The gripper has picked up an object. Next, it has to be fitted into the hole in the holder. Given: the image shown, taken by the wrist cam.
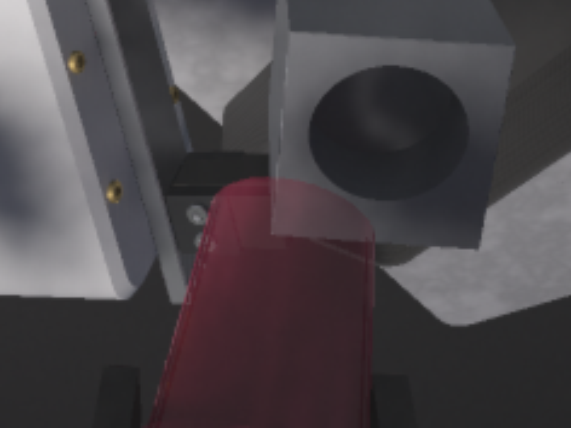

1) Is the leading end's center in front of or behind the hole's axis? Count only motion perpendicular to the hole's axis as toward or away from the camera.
In front
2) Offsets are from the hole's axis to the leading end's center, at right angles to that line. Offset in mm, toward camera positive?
5.0 mm
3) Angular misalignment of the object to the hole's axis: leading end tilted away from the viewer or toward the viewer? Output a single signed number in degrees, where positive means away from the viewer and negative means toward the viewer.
-17
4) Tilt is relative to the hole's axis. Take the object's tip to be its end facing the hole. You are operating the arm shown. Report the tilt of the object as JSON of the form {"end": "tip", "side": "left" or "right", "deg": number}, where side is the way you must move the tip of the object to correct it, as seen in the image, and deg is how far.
{"end": "tip", "side": "left", "deg": 13}
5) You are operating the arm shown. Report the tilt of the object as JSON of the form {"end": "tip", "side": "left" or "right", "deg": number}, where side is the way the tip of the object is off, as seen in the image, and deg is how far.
{"end": "tip", "side": "right", "deg": 13}
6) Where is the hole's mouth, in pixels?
(388, 135)
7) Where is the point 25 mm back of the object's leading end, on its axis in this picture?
(266, 389)
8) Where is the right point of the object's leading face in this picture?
(374, 235)
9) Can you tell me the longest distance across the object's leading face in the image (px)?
167 px
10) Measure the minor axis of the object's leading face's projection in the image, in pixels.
86 px
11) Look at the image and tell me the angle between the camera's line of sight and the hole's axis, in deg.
37°
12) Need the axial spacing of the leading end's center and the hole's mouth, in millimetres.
27.3 mm
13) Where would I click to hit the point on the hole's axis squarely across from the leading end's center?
(413, 237)
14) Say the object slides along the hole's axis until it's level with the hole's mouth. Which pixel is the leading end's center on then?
(285, 125)
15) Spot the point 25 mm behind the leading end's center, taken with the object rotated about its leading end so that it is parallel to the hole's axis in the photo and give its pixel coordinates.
(298, 357)
